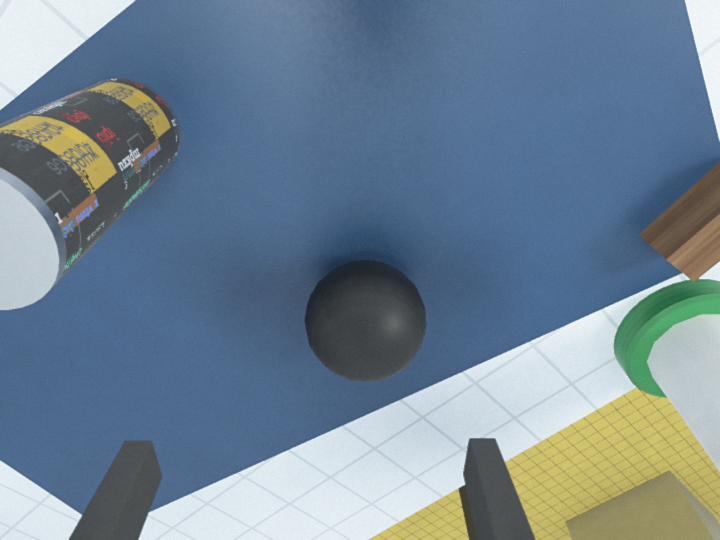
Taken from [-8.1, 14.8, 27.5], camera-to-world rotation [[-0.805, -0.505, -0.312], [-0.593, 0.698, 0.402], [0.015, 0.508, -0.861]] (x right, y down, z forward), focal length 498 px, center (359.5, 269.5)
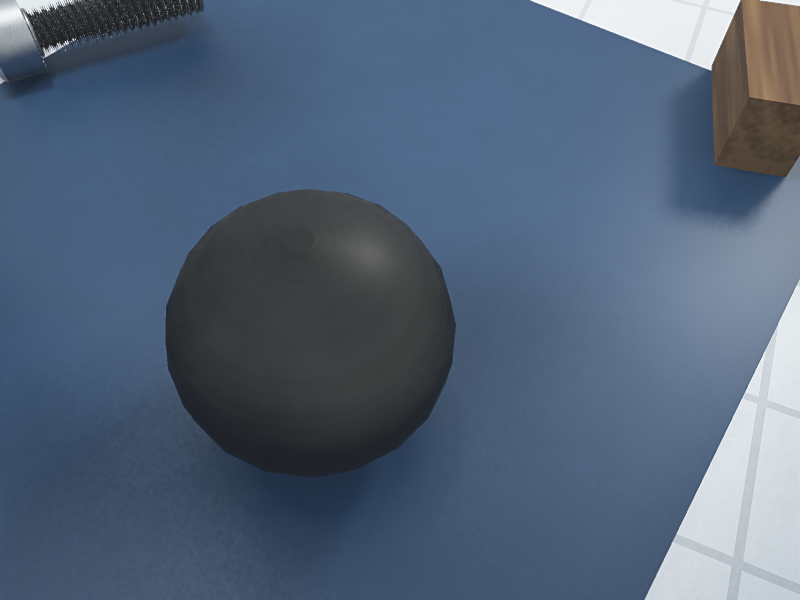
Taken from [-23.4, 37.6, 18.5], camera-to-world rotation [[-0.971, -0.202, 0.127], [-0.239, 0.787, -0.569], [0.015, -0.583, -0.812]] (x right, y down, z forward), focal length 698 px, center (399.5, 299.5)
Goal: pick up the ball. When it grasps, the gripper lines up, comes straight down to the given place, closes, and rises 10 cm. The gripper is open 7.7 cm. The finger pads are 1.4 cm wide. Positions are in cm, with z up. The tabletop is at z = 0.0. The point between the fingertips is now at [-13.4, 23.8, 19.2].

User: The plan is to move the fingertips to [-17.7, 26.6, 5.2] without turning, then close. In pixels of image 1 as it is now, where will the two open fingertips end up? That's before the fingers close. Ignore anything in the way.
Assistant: [295, 301] and [437, 301]

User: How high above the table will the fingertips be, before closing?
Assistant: 5.2 cm

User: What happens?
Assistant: It slips out of the fingers as they lift.

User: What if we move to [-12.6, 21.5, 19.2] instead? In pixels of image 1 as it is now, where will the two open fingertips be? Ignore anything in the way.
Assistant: [165, 387] and [507, 385]

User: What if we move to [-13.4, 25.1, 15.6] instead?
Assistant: [178, 386] and [417, 385]

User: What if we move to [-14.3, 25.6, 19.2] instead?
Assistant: [158, 508] and [444, 505]

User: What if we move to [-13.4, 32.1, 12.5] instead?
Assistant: [126, 434] and [305, 433]

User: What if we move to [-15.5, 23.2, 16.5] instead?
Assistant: [257, 399] and [510, 398]

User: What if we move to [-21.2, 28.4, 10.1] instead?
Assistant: [326, 416] and [482, 415]

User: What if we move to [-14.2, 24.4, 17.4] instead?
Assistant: [194, 429] and [458, 428]

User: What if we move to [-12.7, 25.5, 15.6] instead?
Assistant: [150, 386] and [391, 384]
